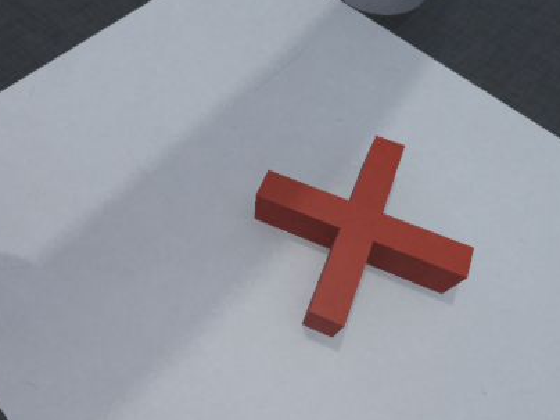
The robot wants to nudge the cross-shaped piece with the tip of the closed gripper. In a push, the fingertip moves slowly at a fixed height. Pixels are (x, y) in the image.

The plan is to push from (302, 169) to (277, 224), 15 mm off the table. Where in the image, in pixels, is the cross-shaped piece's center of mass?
(355, 232)

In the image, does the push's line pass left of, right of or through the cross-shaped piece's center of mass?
Left of it

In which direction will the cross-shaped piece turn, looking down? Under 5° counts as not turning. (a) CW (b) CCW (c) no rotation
b
